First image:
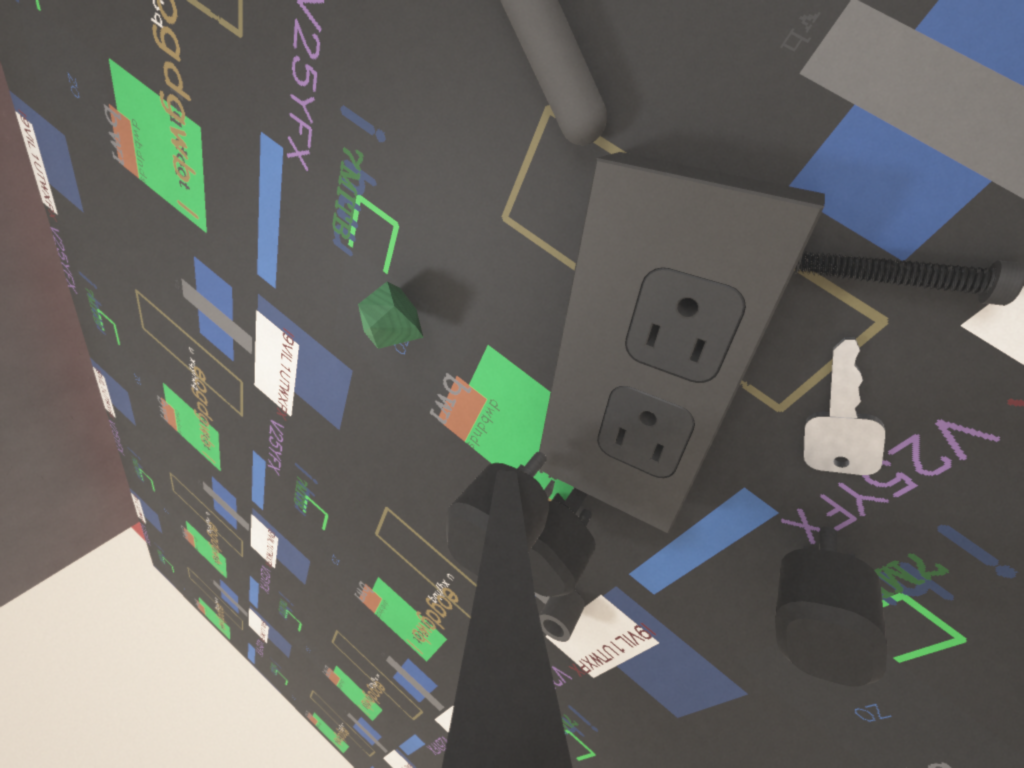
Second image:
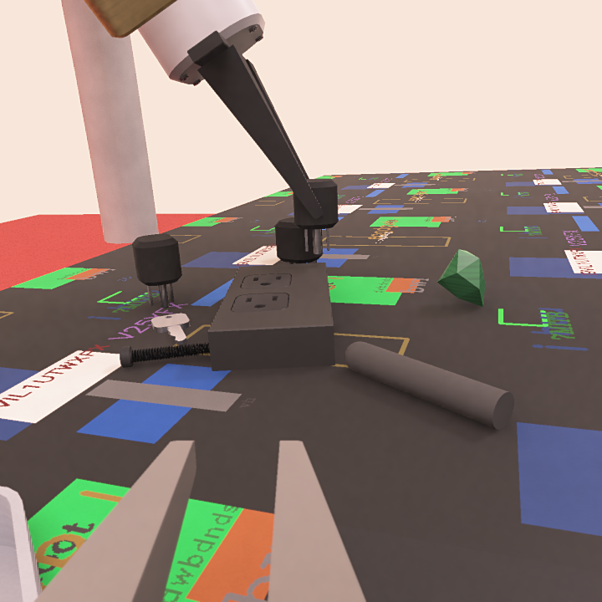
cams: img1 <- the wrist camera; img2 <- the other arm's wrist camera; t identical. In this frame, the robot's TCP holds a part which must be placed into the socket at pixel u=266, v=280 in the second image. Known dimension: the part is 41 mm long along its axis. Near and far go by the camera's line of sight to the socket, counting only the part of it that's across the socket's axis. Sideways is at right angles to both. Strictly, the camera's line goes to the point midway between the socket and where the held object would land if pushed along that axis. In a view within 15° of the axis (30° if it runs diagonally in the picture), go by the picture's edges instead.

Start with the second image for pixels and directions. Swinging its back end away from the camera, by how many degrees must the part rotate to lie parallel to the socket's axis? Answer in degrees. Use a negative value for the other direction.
-1

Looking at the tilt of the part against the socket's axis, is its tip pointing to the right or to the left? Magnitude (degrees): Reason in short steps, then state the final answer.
Tip at (317, 251)
30 mm back along its center line: (315, 200)
If it were straight, that would be at (315, 200)
The difference has a component of 0.4 px to the right
At about 1.75 px/mm, that's 0.4 / 1.75 = 0.2 mm
Its back end leans asin(0.2 / 30) = 0° that way
Answer: 0°

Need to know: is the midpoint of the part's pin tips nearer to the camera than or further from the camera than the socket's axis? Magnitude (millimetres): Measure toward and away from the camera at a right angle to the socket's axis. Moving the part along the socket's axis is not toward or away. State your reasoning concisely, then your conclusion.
The second image: tip at (317, 251), socket at (266, 280)
The first image: tip at (538, 468), socket at (642, 433)
Let g be the gap along the axis, d the offset away from the second image's camera, and s the offset to the right in the second image
s ≈ 29.9 mm
In the second image it looks 14.6 mm out along the axis: 0.97 g + 0.26 d - 0.01 s = 14.6
In the first image it looks 28.7 mm out along the axis: 0.6 g + 0.79 d + 0.13 s = 28.7
Solving: g = 8.7 mm, d = 24.8 mm
Answer: 24.8 mm further
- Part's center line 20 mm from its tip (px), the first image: (510, 503)
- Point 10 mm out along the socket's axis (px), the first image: (632, 450)
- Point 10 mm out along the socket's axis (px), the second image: (265, 263)
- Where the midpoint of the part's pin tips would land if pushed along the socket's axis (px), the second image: (318, 266)
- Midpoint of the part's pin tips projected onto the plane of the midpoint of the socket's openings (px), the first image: (549, 454)

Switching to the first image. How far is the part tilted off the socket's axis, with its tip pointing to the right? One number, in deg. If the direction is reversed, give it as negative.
0
